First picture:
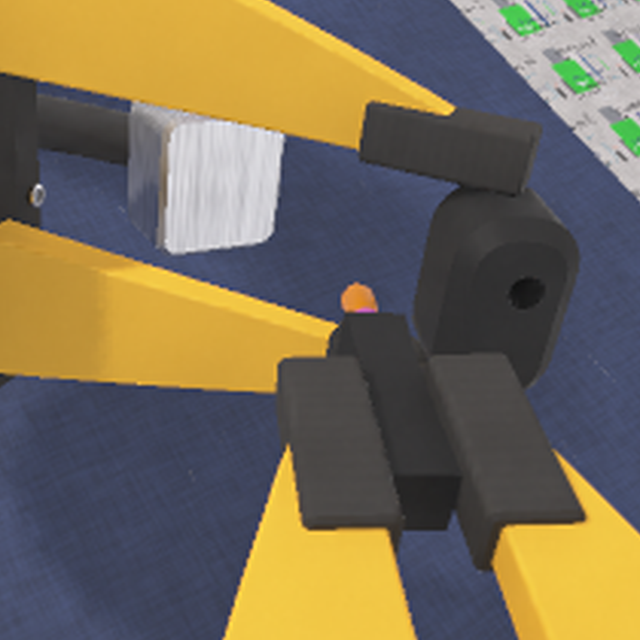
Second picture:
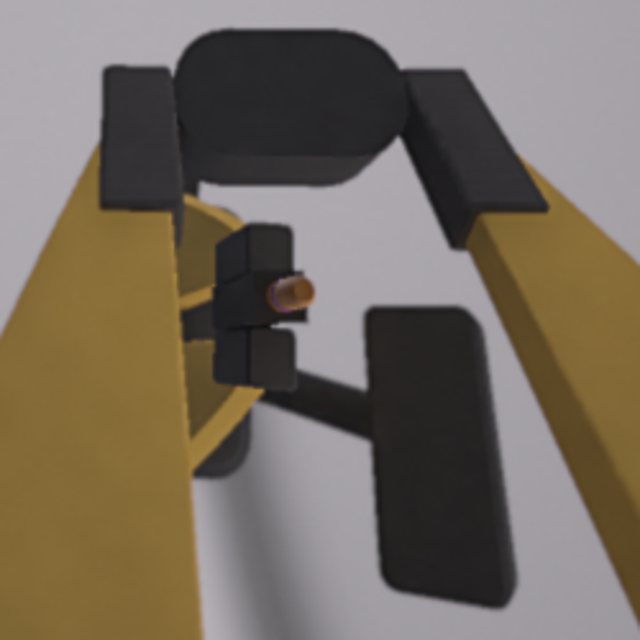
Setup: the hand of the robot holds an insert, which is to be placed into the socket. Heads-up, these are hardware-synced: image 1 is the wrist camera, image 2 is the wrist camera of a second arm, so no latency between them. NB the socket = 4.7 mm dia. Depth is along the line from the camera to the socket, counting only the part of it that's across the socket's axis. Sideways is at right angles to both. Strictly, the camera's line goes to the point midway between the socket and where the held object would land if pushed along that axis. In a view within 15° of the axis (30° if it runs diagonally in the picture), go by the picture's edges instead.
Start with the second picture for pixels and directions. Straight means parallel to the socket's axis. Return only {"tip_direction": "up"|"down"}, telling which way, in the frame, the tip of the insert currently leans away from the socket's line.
{"tip_direction": "down"}
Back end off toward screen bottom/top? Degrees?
Toward screen top, 2.8°
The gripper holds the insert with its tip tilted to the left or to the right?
The tip is tilted to the right.
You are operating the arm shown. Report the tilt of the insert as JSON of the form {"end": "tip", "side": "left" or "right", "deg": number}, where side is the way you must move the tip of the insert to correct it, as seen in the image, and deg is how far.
{"end": "tip", "side": "left", "deg": 5.6}
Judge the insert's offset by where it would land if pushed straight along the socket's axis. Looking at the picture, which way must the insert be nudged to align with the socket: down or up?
Up
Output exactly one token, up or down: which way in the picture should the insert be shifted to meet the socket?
up
